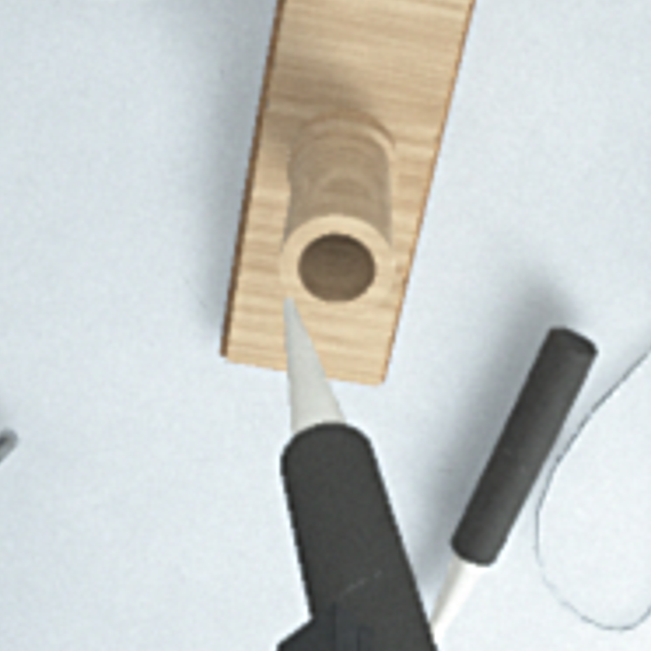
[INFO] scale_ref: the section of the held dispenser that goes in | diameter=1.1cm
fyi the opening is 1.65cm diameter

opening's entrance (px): (336, 268)
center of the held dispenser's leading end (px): (288, 302)
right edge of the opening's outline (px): (375, 272)
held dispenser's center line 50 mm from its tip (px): (324, 448)
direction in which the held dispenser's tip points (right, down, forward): [-0.24, -0.45, 0.86]
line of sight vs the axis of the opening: 27°
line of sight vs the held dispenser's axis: 30°
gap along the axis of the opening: 10 mm
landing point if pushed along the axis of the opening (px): (291, 280)
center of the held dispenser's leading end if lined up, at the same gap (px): (335, 290)
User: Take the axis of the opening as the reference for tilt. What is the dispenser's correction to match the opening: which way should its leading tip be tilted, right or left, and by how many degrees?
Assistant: Right, 10 degrees
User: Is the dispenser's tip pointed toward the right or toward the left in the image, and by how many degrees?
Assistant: Toward the left, 10°
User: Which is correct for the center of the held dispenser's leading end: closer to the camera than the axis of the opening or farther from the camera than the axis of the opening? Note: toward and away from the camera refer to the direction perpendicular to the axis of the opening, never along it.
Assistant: farther
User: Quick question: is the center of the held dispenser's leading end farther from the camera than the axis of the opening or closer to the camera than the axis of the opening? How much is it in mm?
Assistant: farther, 4 mm
